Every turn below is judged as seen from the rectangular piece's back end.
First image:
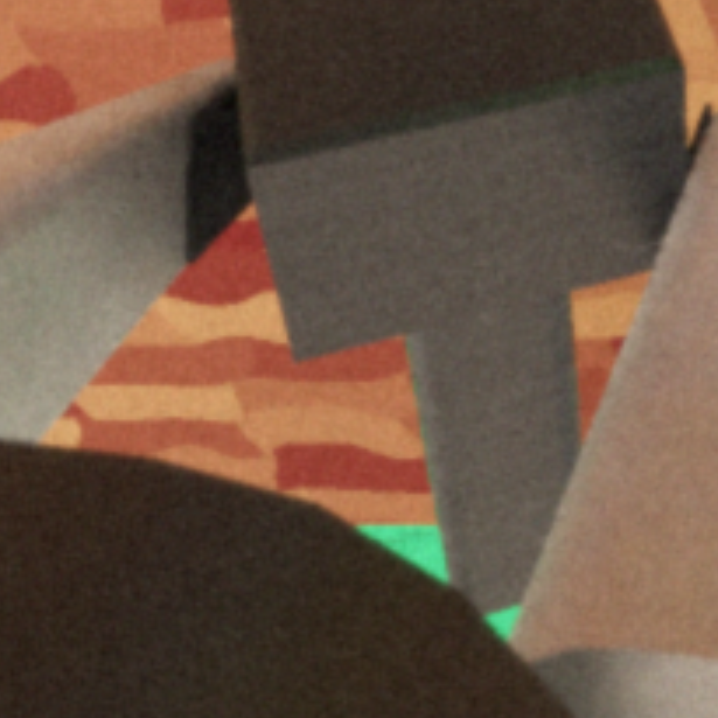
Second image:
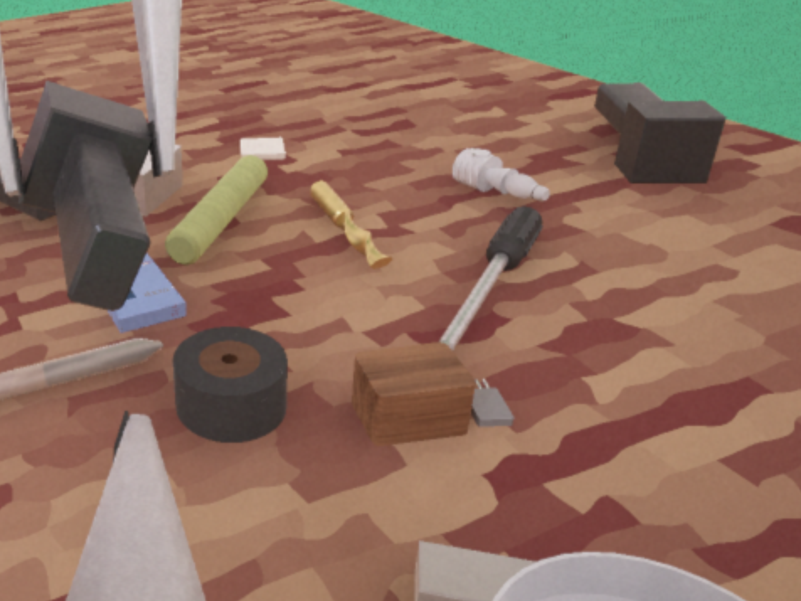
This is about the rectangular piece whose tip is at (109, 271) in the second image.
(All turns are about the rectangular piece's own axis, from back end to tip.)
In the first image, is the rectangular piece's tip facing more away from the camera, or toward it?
away

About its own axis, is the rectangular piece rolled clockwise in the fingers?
no
